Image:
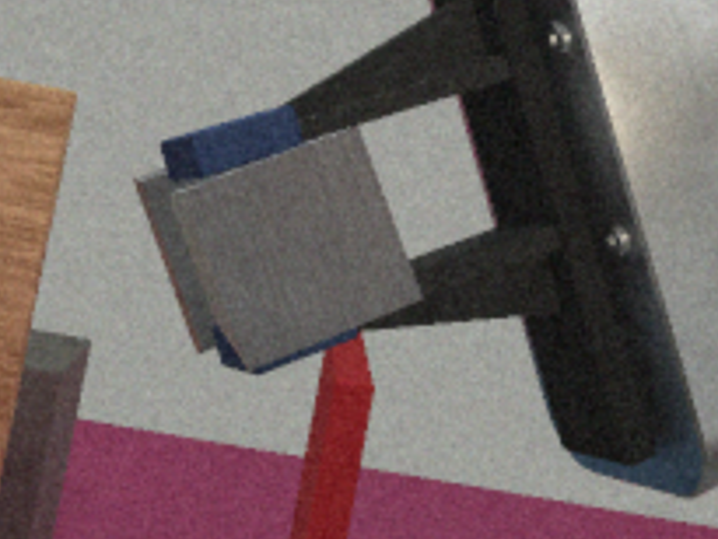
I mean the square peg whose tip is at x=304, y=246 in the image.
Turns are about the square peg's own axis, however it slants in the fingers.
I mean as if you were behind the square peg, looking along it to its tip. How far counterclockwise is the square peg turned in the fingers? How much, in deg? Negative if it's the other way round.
-4
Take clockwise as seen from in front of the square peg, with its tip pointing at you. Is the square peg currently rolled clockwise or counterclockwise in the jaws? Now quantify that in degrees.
Counterclockwise, 4 deg
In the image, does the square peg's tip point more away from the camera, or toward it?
Toward
